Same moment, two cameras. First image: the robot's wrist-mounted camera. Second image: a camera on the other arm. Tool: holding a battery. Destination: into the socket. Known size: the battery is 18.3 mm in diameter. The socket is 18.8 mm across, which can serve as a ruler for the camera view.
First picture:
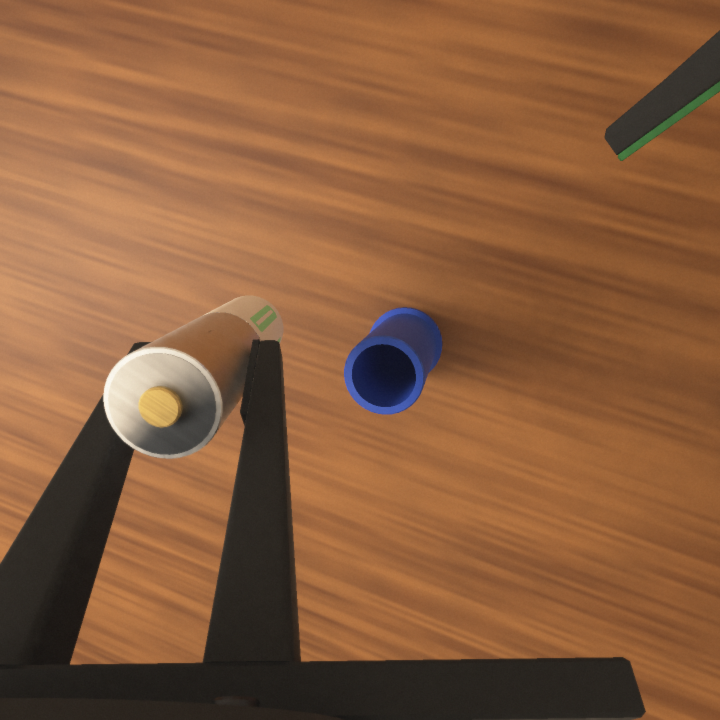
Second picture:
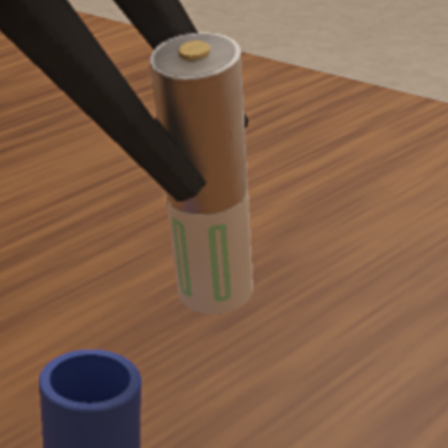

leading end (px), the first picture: x=251, y=327
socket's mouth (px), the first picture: x=383, y=376
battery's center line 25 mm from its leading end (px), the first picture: x=228, y=347
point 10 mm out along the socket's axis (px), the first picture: x=376, y=385
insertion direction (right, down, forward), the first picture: [0.22, -0.23, 0.95]
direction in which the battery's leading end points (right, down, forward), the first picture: [0.00, -0.25, 0.97]
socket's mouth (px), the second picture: x=89, y=377
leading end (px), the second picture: x=215, y=289
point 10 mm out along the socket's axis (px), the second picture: x=88, y=342
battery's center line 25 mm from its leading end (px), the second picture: x=208, y=209
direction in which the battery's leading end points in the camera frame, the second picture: [0.18, 0.75, 0.64]
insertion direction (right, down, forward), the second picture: [0.05, 0.87, 0.50]
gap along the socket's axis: 8.8 mm
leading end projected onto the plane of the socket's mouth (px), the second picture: x=213, y=319
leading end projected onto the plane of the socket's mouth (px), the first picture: x=263, y=322
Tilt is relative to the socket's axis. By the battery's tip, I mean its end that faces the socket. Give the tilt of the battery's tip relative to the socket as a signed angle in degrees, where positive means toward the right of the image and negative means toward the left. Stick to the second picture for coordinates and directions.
+6°
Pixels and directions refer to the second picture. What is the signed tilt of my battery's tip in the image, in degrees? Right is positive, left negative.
6°
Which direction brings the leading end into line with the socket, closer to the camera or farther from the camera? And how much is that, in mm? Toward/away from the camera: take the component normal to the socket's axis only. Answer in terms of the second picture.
25.6 mm closer
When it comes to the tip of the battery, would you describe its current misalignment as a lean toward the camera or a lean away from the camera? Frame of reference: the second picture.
Away
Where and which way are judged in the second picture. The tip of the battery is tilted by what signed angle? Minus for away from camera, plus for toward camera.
-11°
